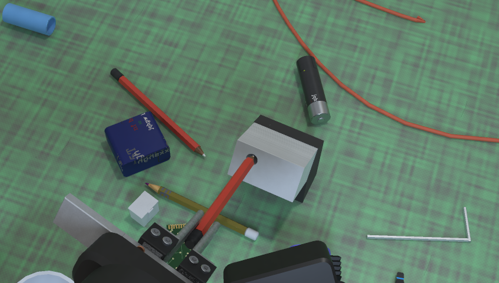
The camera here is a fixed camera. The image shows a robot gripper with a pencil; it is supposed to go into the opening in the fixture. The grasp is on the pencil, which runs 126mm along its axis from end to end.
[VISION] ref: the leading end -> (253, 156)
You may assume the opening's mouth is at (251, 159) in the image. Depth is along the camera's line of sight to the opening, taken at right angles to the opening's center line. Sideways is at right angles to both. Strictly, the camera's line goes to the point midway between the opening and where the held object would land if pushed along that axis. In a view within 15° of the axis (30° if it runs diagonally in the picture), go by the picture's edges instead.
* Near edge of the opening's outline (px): (255, 155)
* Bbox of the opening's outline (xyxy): [245, 153, 257, 165]
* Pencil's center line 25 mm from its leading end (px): (242, 170)
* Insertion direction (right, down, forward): [0.34, -0.37, 0.86]
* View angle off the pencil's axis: 31°
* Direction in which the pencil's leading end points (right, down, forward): [0.30, -0.40, 0.87]
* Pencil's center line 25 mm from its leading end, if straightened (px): (241, 169)
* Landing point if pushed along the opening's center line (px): (257, 151)
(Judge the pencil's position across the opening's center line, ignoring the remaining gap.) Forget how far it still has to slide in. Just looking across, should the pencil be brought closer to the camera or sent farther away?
farther away
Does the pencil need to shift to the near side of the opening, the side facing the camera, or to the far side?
far
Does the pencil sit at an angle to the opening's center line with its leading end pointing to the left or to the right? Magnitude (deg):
3° left
